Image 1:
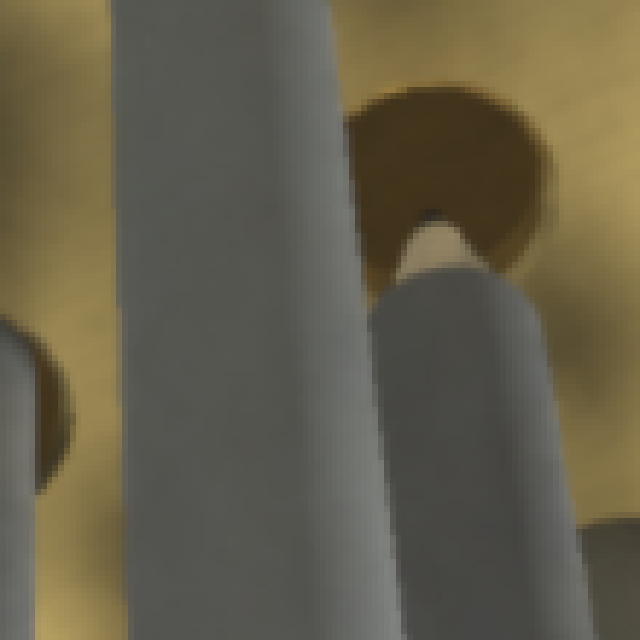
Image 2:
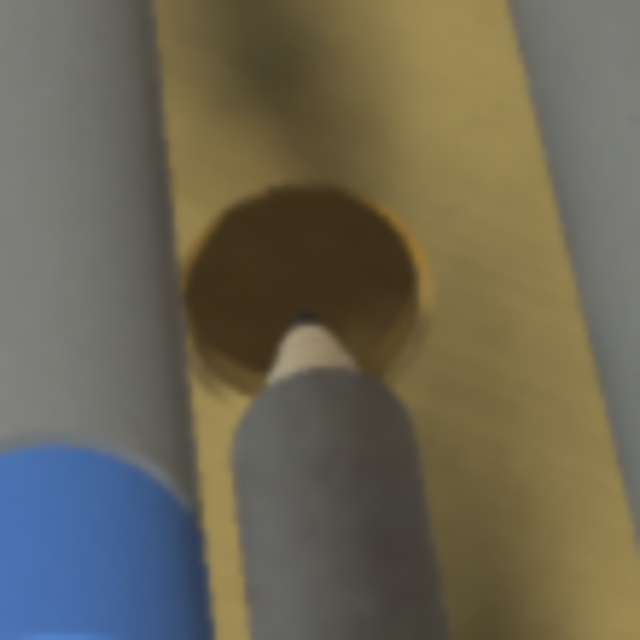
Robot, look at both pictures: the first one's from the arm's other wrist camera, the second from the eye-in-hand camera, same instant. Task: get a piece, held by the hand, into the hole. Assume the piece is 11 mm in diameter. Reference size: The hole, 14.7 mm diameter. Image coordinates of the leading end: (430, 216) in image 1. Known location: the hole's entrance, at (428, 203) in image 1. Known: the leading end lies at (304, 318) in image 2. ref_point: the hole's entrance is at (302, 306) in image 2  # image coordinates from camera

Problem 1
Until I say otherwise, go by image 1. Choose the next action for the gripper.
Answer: It's lined up and straight, so push it straight in.
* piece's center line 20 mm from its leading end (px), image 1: (455, 386)
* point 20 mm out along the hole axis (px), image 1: (452, 371)
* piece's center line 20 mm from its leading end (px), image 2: (328, 487)
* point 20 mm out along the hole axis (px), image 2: (326, 474)
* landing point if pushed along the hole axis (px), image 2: (302, 306)
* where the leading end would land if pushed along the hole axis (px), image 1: (429, 204)
